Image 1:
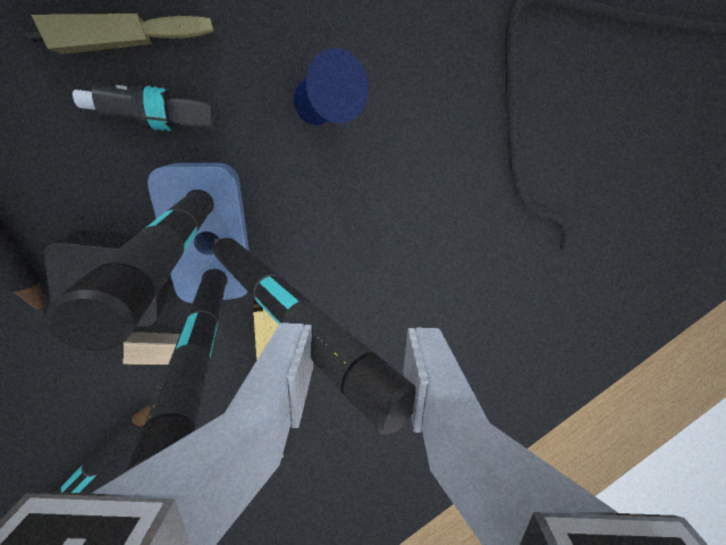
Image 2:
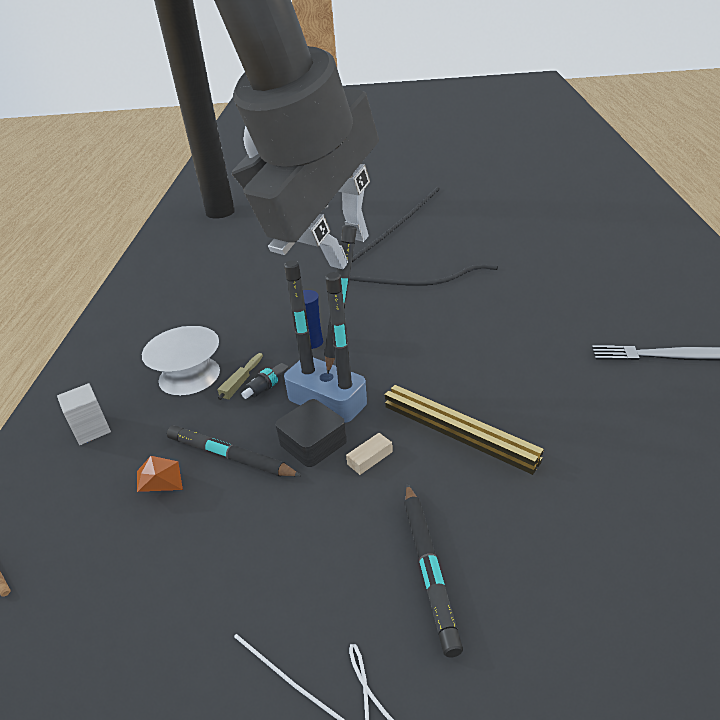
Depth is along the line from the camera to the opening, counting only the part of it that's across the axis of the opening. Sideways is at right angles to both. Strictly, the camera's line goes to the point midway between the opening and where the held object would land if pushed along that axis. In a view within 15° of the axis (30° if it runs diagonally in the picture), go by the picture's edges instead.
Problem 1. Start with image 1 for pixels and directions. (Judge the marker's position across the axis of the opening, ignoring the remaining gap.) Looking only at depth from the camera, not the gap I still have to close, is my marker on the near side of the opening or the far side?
It's on the near side.
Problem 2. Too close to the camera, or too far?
Too close.
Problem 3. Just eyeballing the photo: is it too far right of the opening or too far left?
It's too far right.
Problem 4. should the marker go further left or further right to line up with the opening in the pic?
further left
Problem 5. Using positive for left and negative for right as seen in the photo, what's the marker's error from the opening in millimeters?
-2.9 mm
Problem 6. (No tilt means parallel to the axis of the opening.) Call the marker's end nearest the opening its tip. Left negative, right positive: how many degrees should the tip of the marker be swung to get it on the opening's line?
19°
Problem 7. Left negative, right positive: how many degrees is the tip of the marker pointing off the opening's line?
-19°
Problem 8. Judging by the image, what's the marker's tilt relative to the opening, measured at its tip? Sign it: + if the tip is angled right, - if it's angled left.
-19°
